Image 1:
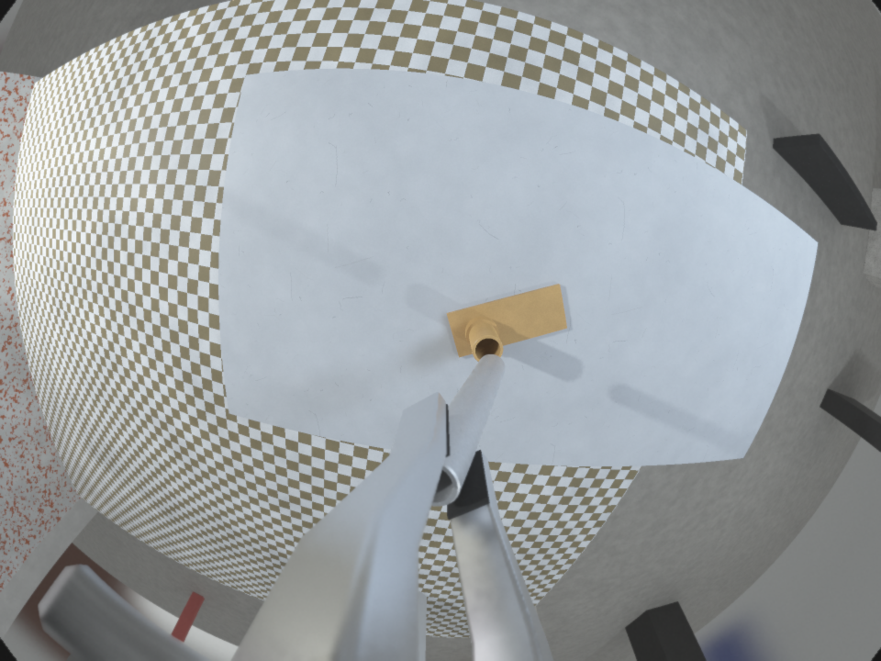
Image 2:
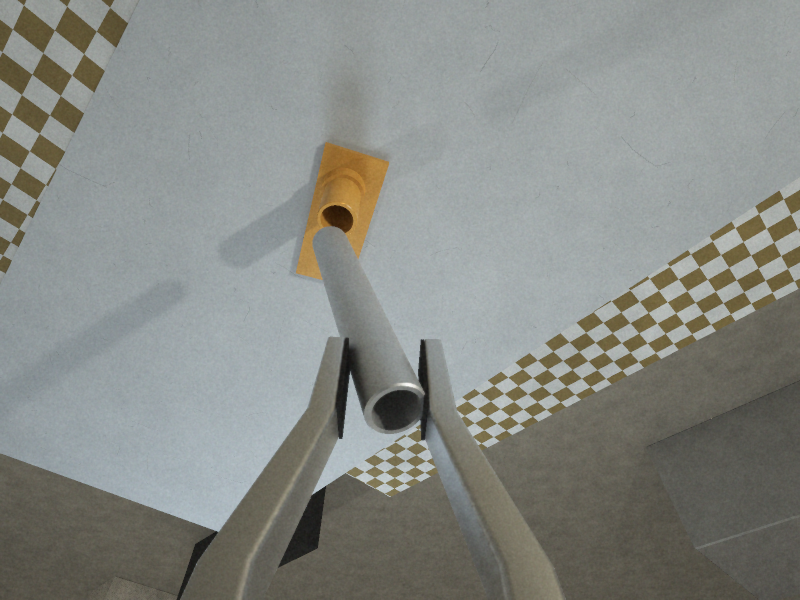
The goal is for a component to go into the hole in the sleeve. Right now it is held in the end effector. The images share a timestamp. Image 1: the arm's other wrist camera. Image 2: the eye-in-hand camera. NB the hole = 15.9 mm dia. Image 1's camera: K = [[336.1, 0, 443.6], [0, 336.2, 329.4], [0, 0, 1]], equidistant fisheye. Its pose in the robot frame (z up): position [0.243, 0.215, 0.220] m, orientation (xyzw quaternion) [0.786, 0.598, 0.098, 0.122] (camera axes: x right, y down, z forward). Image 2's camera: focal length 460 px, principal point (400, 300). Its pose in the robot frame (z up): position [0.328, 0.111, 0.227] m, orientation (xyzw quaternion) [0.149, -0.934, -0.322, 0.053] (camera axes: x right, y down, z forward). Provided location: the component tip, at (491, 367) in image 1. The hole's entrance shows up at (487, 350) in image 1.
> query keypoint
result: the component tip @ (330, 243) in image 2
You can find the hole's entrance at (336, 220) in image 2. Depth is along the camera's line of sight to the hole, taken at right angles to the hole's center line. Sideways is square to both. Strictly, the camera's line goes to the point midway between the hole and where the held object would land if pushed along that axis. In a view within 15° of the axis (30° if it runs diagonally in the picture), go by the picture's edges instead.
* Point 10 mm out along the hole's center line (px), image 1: (490, 356)
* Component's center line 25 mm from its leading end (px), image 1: (484, 381)
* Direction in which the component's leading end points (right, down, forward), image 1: [0.27, -0.16, 0.95]
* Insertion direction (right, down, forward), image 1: [-0.01, -0.31, 0.95]
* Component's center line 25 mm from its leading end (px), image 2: (339, 265)
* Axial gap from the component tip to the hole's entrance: 24.0 mm
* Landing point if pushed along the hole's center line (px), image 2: (336, 217)
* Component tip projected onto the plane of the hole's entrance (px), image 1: (486, 351)
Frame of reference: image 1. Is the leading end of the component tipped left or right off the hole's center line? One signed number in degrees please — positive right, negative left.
12
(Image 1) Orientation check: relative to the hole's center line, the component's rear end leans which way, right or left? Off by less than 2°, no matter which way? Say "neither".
Left
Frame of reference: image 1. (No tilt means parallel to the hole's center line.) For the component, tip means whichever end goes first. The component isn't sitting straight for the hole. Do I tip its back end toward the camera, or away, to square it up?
Away
